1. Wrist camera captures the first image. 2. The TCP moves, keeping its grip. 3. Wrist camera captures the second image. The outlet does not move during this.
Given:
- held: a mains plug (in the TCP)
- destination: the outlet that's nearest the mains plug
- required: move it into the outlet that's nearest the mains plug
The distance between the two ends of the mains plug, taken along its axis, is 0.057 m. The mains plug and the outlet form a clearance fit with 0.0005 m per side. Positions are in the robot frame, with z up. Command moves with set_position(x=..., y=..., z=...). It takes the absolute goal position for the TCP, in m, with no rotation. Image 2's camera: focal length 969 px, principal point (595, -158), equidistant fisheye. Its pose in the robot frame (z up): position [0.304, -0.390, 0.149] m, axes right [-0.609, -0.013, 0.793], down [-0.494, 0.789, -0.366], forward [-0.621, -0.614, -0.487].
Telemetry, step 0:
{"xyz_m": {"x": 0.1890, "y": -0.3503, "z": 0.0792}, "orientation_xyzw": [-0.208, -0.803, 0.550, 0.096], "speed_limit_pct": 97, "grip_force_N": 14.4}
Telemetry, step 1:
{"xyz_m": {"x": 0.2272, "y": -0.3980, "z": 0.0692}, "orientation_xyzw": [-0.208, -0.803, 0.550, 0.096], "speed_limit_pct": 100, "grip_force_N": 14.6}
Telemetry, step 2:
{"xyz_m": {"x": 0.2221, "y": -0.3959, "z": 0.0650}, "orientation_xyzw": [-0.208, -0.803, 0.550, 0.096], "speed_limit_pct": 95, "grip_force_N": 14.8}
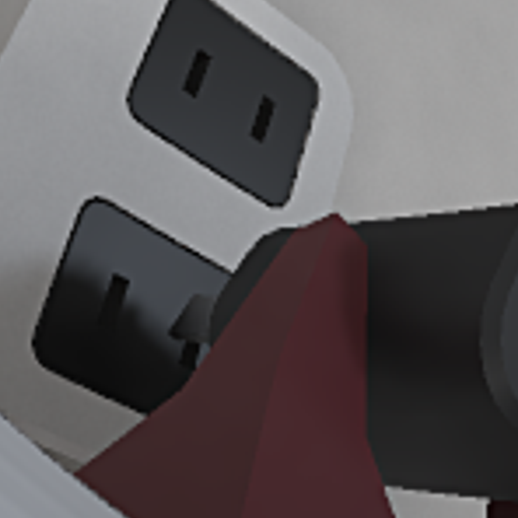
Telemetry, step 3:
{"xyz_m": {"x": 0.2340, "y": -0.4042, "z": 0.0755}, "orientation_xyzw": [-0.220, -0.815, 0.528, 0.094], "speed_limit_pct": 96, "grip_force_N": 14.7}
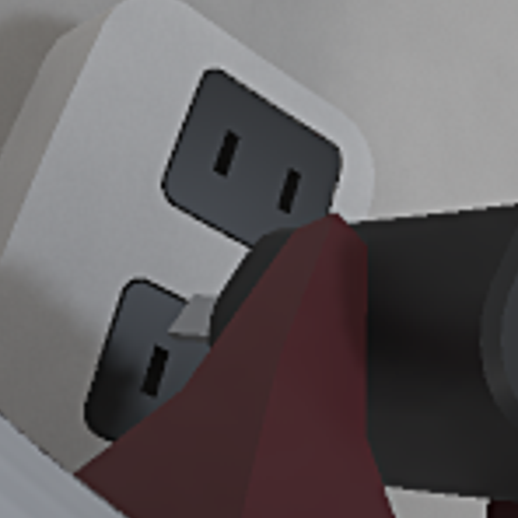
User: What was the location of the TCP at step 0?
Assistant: {"x": 0.1890, "y": -0.3503, "z": 0.0792}
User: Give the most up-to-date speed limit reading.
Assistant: 96%
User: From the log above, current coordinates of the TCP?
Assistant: {"x": 0.2340, "y": -0.4042, "z": 0.0755}
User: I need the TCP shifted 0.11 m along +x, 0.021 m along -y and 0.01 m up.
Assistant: set_position(x=0.3440, y=-0.4252, z=0.0855)
